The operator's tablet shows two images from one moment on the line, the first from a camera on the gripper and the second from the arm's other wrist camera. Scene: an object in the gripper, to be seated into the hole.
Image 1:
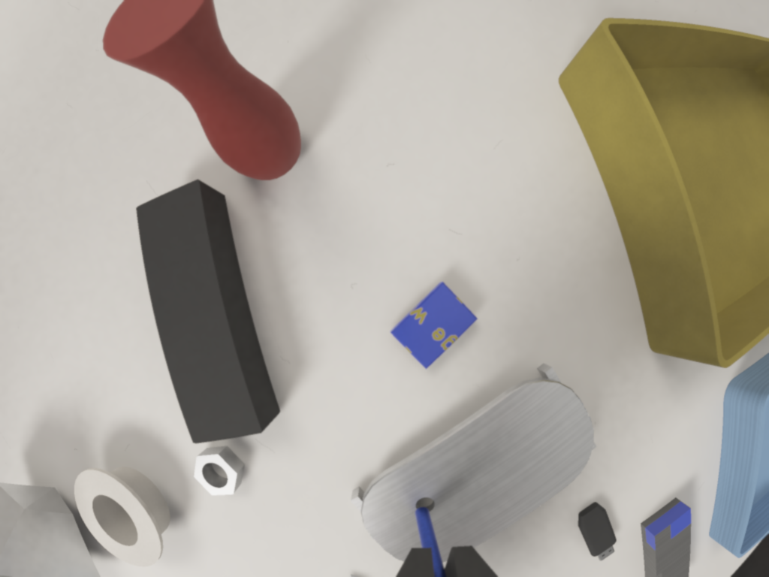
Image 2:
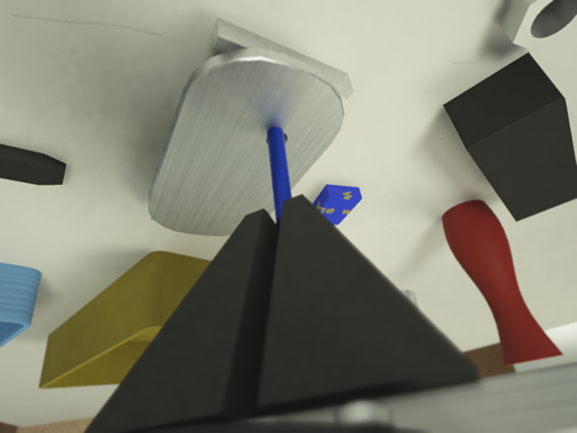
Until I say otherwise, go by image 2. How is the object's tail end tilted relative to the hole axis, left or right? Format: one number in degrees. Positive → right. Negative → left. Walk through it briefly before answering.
Tip at [275, 132]
20 mm back along its center line: [282, 192]
If it were straight, that would be at [285, 191]
The difference has a component of 3.3 px left
At about 3.96 px/mm, that's 3.3 / 3.96 = 0.8 mm
Its tail end leans asin(0.8 / 20) = 2° that way, so its tip points right
=> -2
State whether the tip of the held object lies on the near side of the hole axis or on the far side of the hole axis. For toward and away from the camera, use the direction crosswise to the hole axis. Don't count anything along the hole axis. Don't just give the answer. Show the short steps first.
Image 2: tip at [275, 132], hole at [276, 139]
Image 1: tip at [422, 512], hole at [425, 505]
Let g be the gap along the axis, d the offset away from image 2's camera, and s the offset to the right in image 2
s ≈ -0.2 mm
In image 2 it looks -1.9 mm out along the axis: 0.74 g + 0.68 d = -1.9
In image 1 it looks 2.4 mm out along the axis: 0.55 g - 0.72 d - 0.43 s = 2.4
Solving: g = 0.2 mm, d = -3.0 mm
=> Near side
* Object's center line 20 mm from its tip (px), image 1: [430, 549]
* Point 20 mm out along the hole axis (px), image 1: [431, 541]
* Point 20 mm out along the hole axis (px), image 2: [286, 196]
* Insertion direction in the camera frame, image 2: [-0.15, -0.86, 0.49]
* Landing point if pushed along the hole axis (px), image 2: [275, 132]
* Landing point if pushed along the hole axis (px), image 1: [421, 512]
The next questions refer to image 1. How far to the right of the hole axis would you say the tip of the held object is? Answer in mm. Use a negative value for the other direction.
-1.4
